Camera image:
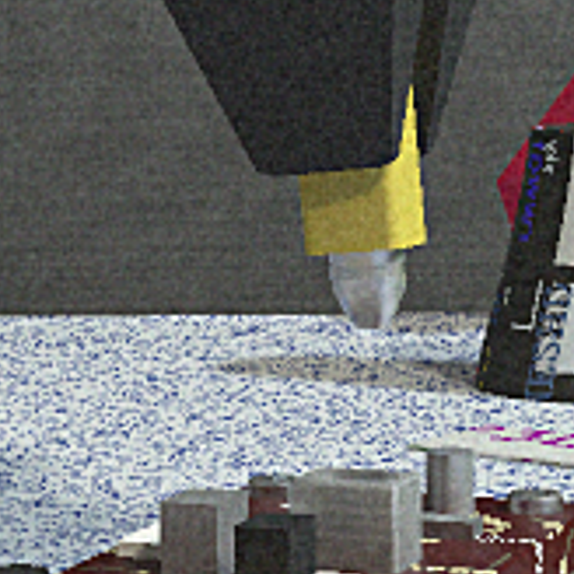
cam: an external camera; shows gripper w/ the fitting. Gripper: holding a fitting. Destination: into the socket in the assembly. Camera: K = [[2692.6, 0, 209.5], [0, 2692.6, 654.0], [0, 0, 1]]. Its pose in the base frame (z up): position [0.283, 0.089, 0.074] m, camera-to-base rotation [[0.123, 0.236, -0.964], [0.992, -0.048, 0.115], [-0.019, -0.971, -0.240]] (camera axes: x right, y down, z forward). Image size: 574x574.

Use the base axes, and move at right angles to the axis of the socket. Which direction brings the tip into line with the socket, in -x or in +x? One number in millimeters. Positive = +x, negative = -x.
6.7

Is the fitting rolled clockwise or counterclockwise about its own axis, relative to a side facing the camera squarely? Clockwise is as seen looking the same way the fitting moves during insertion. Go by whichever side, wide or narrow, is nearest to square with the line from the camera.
Clockwise

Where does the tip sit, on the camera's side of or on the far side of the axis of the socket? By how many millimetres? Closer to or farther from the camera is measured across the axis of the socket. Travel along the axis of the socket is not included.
Far side, 7.2 mm

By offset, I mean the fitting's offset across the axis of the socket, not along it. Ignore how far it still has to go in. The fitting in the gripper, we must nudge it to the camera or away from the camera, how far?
To the camera, 7.2 mm.

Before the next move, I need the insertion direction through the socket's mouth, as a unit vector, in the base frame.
[0.00, 0.00, -1.00]

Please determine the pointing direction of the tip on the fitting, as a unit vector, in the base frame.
[0.05, 0.08, -1.00]

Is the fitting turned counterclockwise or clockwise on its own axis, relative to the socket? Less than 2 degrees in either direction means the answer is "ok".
Clockwise

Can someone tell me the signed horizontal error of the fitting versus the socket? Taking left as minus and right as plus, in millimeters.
+1.8 mm

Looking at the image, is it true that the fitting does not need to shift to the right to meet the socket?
Yes

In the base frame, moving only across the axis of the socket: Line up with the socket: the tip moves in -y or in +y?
-y

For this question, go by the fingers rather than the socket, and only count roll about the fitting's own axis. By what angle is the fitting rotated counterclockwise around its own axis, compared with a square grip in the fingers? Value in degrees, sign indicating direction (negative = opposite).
-6

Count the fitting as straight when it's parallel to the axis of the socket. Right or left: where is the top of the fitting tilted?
left

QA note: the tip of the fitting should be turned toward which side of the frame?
Left

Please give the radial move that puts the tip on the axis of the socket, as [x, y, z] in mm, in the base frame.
[6.7, -3.0, 0.0]
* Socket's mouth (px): (356,475)
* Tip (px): (373,327)
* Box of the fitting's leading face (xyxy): [355, 325, 390, 329]
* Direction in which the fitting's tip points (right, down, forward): [0.11, 0.97, 0.20]
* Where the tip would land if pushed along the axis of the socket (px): (373,463)
